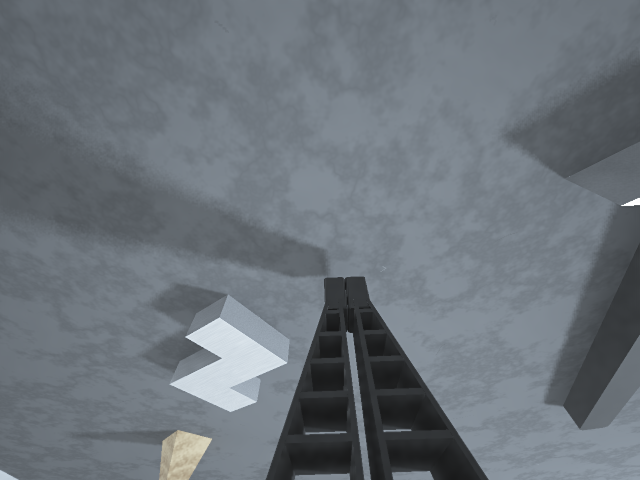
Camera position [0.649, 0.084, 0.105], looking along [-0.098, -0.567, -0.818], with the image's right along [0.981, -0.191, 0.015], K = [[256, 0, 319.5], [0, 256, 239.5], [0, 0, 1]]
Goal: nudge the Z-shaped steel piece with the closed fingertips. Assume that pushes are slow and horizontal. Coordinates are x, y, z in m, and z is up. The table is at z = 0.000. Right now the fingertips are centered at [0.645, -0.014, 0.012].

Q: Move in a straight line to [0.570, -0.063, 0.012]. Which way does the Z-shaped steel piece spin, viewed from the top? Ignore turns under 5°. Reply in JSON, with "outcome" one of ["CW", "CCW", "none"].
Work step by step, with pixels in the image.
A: The push goes from [344, 289] to [241, 358].
In the image, it goes mostly left.
The center of mass is at [229, 362]. Projected to the push's height, it's at [228, 367].
The push's line passes through the center of mass.
Pushing left, through the center of mass, slides it with almost no turn.
Answer: {"outcome": "none"}

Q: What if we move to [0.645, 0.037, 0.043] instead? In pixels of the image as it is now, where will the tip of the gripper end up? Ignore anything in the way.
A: [330, 248]
